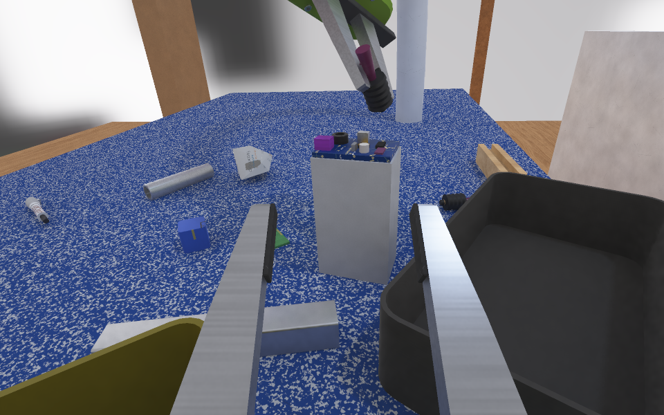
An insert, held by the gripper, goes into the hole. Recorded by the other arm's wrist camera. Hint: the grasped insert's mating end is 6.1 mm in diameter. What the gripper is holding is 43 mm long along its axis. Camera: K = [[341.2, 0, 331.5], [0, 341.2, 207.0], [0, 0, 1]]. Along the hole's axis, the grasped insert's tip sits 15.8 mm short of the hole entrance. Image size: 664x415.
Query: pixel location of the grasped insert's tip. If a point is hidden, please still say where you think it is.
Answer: (382, 109)
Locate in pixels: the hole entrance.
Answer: (339, 134)
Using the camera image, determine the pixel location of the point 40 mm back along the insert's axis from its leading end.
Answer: (364, 53)
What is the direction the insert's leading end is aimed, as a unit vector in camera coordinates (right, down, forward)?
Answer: [0.36, 0.58, 0.73]
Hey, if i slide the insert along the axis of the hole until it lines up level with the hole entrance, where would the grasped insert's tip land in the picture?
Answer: (381, 133)
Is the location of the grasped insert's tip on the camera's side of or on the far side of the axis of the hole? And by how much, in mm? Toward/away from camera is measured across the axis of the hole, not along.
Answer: Unclear from this view: somewhere between 7.0 mm to the camera's side and 4.0 mm to the far side. I'd look again from closer, or from another side.
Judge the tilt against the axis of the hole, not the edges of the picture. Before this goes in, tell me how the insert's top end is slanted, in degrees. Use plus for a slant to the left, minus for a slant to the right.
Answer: +17°
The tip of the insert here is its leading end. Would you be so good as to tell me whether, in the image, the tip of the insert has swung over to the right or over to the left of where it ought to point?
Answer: It has swung 17° over to the right.
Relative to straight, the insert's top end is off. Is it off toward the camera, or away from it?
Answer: toward
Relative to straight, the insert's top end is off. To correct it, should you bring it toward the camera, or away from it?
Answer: away
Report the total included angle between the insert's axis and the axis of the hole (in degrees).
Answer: 30 deg
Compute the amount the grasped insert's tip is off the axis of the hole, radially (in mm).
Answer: 28.2 mm
